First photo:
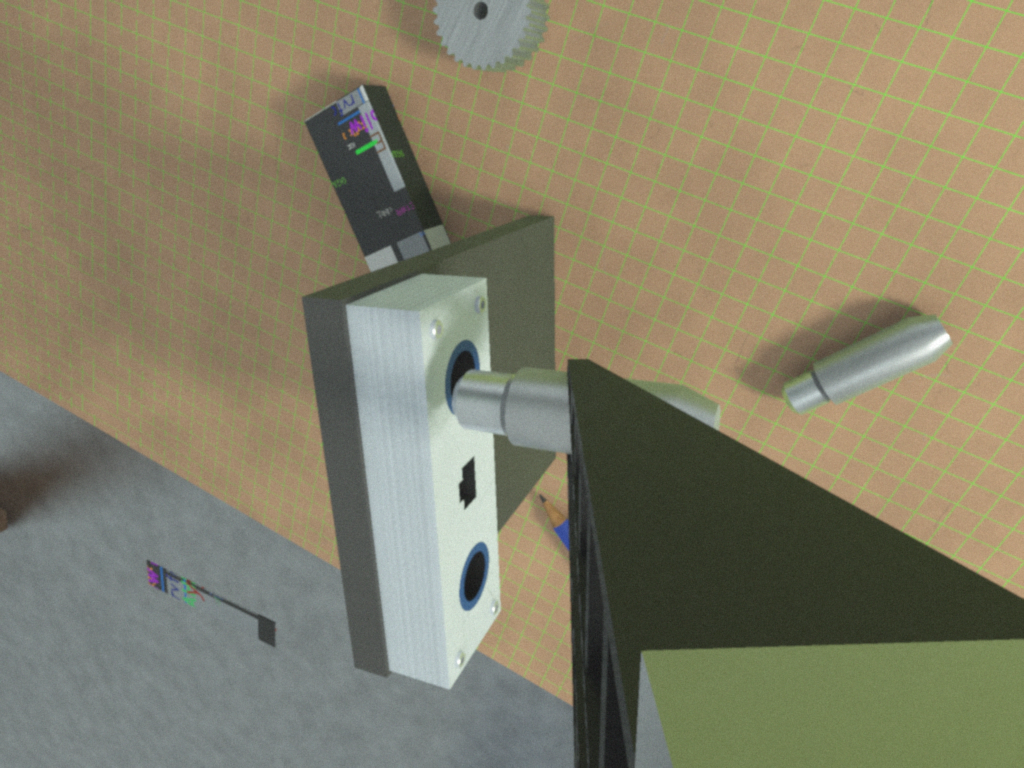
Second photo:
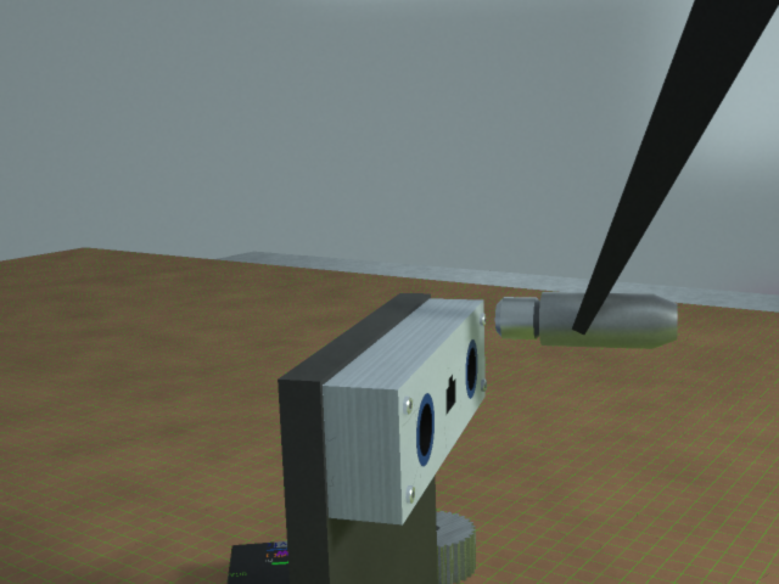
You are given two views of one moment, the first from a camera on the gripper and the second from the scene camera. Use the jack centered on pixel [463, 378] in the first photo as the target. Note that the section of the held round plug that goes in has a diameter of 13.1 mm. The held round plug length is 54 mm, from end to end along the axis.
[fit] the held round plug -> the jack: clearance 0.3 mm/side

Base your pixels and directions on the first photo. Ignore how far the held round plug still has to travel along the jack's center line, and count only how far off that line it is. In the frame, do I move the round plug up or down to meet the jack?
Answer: up
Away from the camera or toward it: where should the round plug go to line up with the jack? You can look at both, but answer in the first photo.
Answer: Away from it
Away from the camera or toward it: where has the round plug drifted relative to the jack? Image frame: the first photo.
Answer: Toward it
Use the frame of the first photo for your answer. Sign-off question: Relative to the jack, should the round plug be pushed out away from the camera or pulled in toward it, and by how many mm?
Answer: Out away from the camera, 16 mm
